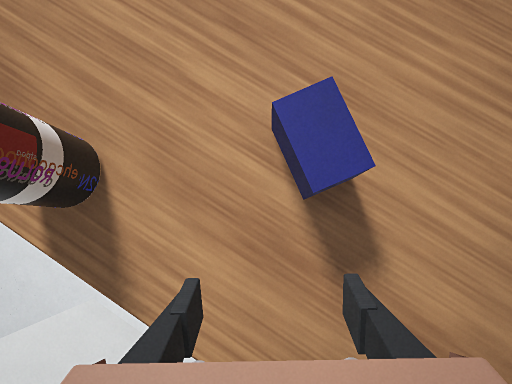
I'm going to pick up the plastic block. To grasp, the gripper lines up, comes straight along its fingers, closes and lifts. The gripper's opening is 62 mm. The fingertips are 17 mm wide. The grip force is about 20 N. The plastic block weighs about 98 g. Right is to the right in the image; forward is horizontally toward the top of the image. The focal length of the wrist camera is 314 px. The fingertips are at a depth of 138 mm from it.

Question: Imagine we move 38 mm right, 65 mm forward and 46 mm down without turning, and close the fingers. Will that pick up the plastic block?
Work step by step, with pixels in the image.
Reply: Open fingertips: (282, 170) and (386, 166)
Their height above the table: 36 mm
Way in: clear.
The fingers overlap it by 18 mm from their tips.
Width at the pads: 44 mm
Once gripped, the pads press on it about 10° from head-on.
Weight: about 98 g
Center of mass: (316, 144)
The pads can hold that.
Answer: Yes.
